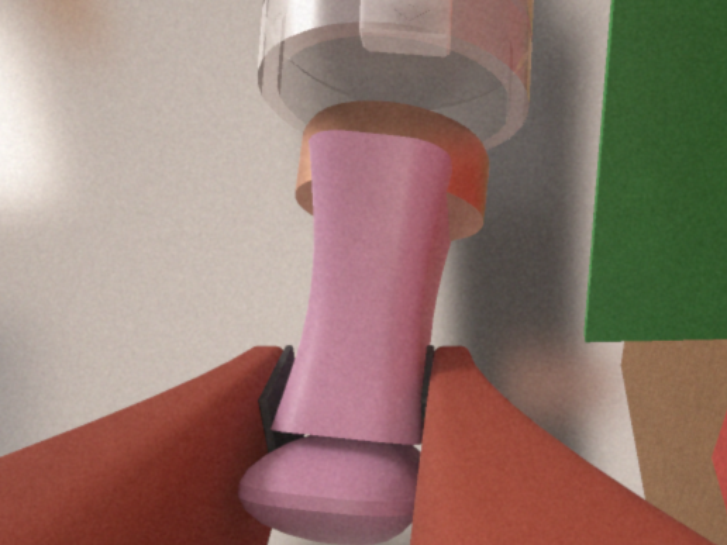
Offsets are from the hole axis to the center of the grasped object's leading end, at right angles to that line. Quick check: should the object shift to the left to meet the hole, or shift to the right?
It should shift to the left.

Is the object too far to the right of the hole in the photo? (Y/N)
Y

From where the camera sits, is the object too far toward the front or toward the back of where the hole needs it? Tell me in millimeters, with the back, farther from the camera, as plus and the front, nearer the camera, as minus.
+8.0 mm

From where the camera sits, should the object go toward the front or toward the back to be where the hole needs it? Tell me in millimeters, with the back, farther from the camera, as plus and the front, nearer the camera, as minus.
-8.0 mm

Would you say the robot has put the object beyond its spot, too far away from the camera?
Yes

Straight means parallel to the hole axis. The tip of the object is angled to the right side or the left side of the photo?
It is angled to the right side.

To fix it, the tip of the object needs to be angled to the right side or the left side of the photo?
It needs to be angled to the left side.

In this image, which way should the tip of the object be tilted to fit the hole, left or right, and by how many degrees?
Left, 3 degrees
